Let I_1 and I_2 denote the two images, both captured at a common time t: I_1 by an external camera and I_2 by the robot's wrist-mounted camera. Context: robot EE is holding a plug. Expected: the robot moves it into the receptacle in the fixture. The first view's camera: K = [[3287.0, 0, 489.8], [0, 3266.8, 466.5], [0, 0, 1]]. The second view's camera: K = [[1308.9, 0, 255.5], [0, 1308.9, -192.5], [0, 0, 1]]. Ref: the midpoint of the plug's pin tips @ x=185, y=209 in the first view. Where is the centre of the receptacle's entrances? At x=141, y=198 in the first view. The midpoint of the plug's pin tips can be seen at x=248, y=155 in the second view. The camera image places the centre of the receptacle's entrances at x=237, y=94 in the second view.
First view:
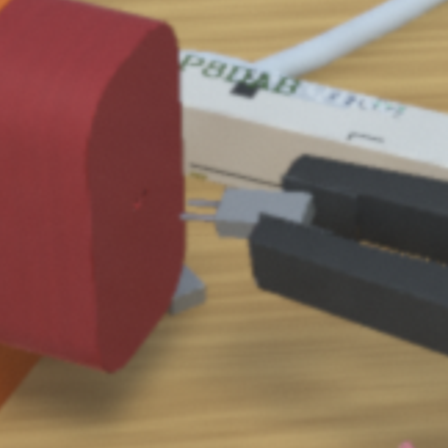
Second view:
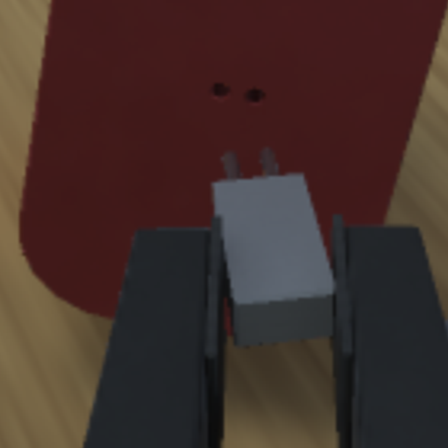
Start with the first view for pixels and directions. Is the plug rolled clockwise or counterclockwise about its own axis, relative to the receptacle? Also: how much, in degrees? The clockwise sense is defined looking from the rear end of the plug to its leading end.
Counterclockwise, 12°
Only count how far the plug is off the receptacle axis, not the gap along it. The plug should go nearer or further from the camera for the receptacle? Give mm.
Nearer, 1.5 mm.
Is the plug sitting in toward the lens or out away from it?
out
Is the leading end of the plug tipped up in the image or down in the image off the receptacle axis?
Down
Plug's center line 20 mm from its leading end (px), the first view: x=291, y=217
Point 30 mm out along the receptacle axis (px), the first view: x=295, y=238
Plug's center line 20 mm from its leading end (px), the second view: x=280, y=295
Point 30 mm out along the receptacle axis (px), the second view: x=234, y=327
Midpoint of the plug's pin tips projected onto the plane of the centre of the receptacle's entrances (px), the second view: x=248, y=102
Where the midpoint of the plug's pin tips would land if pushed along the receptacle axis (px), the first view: x=144, y=198
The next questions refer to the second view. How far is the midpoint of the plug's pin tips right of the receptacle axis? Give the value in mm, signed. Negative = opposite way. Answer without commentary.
1.1
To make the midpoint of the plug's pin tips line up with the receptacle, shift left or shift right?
Left
